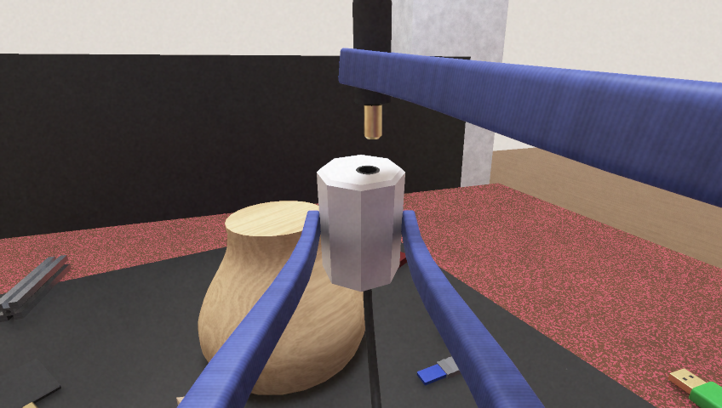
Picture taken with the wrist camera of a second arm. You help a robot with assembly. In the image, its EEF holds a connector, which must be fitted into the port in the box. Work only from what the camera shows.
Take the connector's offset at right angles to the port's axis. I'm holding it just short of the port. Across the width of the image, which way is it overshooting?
To the right.
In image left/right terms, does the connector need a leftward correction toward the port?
Yes
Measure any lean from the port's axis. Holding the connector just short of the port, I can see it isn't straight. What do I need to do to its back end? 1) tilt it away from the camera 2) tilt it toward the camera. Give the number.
2
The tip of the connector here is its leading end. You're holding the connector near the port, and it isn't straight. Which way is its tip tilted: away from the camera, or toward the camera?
toward
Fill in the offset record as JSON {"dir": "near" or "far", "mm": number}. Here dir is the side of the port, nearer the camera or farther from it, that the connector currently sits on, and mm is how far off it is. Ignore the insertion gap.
{"dir": "near", "mm": 1.7}
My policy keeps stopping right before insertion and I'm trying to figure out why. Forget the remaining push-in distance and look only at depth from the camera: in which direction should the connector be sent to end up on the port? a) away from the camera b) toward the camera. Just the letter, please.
a
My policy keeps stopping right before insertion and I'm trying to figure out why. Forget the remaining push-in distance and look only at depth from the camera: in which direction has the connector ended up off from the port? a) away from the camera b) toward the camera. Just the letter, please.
b
